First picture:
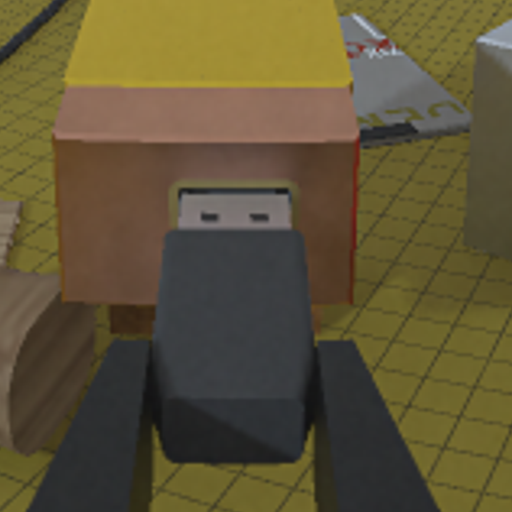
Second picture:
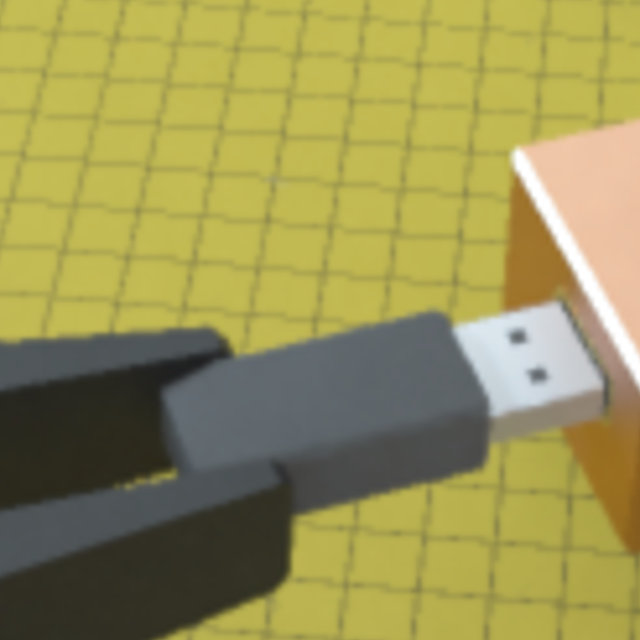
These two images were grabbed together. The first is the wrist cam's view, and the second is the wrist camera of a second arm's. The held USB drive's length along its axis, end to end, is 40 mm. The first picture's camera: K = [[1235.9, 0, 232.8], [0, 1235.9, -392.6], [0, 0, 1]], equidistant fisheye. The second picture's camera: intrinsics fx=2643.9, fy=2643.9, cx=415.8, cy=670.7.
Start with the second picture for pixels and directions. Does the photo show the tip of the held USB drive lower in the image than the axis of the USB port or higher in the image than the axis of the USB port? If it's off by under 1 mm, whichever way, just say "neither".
neither
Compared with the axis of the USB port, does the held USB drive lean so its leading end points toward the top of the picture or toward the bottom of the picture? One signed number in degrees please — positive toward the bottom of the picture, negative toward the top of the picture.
0
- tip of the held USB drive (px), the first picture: (234, 209)
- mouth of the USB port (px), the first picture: (234, 207)
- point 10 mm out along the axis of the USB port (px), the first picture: (234, 251)
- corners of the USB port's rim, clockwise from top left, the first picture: (177, 187), (291, 187), (290, 226), (178, 226)
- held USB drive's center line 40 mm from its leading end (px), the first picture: (232, 429)
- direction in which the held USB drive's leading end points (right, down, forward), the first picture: [0.01, -0.02, 1.00]
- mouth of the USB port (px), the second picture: (583, 356)
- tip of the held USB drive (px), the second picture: (581, 358)
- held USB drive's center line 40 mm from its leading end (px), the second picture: (183, 457)
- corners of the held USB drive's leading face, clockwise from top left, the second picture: (559, 299), (607, 386), (603, 418), (556, 332)
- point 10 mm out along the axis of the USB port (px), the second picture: (486, 380)
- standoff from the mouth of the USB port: 0.2 mm
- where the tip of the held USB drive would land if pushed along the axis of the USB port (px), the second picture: (583, 358)
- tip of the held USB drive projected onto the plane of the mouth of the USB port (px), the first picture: (234, 209)
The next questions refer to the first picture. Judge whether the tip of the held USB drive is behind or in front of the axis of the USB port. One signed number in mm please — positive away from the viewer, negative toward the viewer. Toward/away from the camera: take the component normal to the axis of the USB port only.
0.3
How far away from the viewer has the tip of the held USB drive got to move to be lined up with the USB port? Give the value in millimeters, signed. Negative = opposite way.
-0.3
